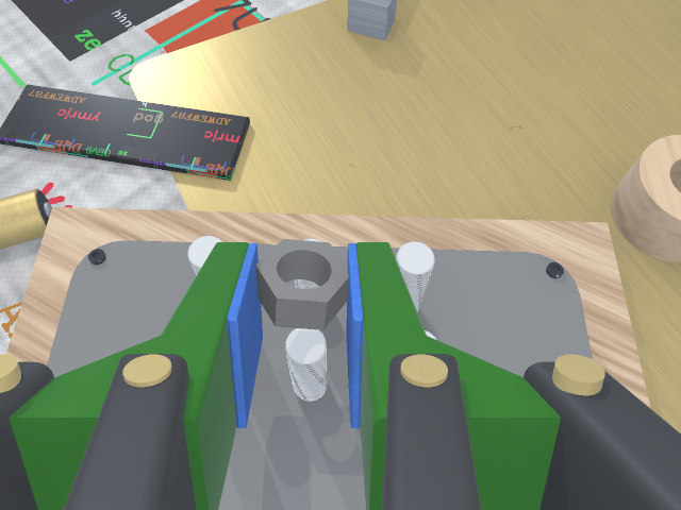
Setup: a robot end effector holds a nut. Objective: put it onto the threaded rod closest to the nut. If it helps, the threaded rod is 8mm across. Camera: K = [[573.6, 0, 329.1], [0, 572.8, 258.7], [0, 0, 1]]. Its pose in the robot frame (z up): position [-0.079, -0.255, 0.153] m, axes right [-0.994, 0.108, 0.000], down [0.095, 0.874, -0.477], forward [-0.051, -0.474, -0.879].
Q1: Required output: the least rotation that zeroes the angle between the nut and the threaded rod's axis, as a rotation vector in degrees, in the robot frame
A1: [-16, 8, 0]
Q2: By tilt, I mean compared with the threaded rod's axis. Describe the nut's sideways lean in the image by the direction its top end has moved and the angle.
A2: Right, 8°
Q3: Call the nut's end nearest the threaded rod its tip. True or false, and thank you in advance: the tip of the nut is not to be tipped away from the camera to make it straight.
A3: False
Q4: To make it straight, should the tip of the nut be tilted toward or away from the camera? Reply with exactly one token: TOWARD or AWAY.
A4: AWAY
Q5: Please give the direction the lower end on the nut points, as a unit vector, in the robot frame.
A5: [0.13, 0.28, -0.95]
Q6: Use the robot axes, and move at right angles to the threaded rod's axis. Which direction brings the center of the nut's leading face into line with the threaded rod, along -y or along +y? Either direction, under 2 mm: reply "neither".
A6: neither
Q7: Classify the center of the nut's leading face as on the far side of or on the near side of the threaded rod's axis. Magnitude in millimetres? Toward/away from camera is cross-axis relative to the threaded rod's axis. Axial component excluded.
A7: 1 mm to the far side
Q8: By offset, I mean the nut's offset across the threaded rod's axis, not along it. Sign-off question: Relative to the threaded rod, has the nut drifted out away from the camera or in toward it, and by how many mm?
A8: Out away from the camera, 1 mm
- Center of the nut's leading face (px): (301, 298)
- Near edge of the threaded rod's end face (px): (307, 363)
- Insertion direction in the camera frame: [0.00, 0.48, 0.88]
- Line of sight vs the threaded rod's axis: 20°
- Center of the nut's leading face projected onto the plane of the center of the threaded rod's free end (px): (305, 338)
